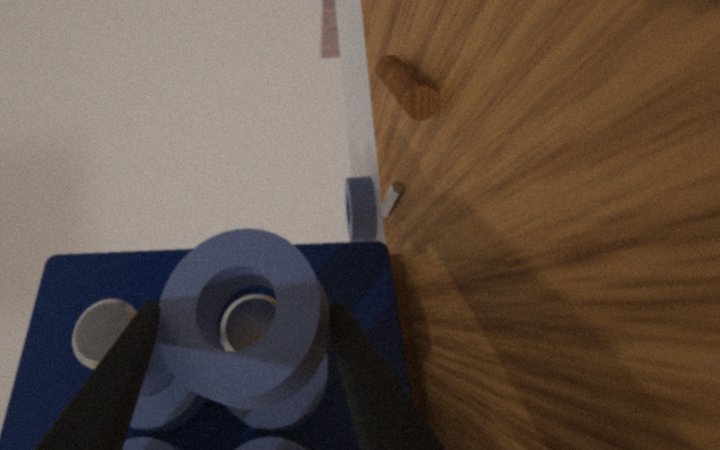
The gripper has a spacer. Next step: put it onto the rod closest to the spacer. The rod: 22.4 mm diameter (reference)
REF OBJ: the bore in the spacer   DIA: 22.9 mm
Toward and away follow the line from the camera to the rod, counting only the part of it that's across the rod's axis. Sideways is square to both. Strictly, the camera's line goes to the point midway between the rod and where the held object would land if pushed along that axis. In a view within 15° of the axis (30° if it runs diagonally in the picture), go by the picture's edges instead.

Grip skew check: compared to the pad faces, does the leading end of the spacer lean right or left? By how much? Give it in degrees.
Right, 19°
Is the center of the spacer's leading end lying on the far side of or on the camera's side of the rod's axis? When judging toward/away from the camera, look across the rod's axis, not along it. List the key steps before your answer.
Leading end at [253, 323], rod at [254, 327]
Gap along the axis ≈ 8.1 mm
Pushed straight on, it lands at [256, 330]
Its miss has a component of 4.3 px towards the camera
Scale that way ≈ 3.24 px/mm
Offset = 4.3 / 3.24 = 1.3 mm
=> Camera's side
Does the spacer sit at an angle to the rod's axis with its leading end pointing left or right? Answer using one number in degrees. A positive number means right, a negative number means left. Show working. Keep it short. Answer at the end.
Leading end at [253, 323]
10 mm back along its center line: [242, 313]
If it were straight, that would be at [249, 313]
The difference has a component of 6.4 px left
At about 3.63 px/mm, that's 6.4 / 3.63 = 1.8 mm
Its tail end leans asin(1.8 / 10) = 10° that way, so its leading end points right
=> 10
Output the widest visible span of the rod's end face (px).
60 px
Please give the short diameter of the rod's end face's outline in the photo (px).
58 px
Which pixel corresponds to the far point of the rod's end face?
[243, 300]
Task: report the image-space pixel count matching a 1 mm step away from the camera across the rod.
3.2
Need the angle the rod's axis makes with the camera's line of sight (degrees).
17°
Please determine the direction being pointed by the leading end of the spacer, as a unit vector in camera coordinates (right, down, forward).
[0.30, 0.52, 0.80]
